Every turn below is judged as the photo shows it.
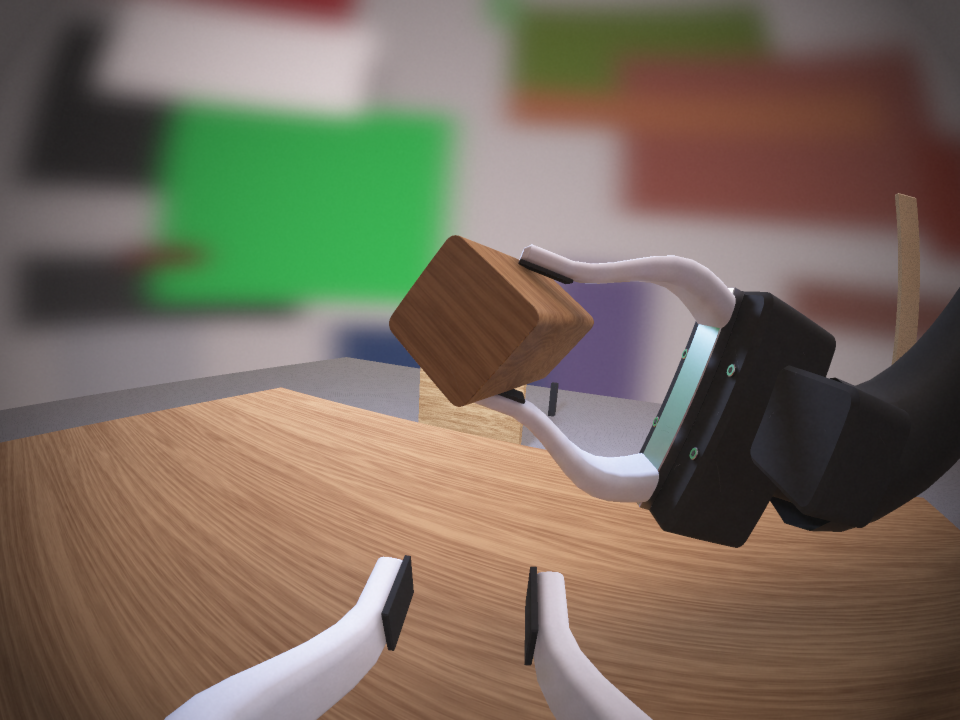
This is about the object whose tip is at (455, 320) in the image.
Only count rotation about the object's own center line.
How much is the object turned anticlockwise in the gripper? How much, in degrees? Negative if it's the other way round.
-22
